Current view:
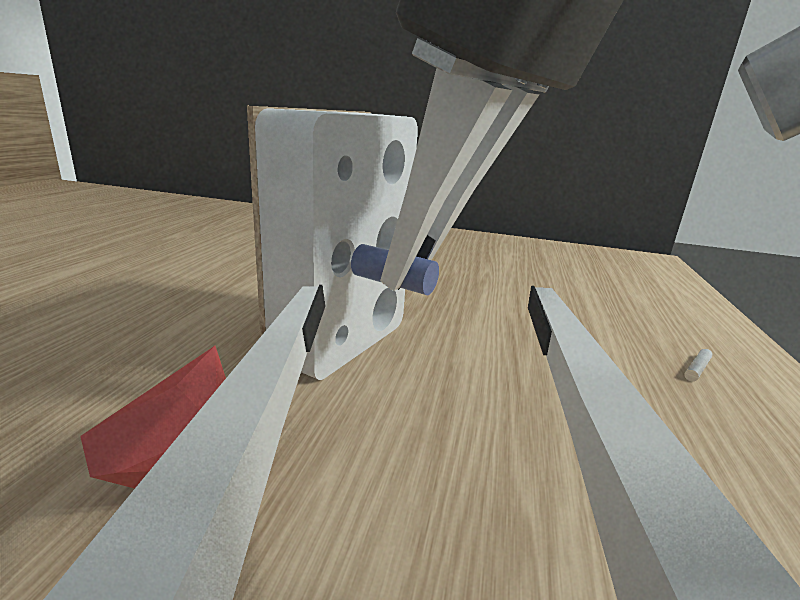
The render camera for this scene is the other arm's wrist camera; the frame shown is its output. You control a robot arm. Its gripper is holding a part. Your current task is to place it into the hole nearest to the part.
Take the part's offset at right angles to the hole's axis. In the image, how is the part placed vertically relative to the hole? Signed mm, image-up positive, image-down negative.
+2 mm
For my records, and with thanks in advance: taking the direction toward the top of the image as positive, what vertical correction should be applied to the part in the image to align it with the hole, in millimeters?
-2 mm
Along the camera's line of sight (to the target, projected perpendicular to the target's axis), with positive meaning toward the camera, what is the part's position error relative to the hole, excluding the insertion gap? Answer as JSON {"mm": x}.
{"mm": -5}
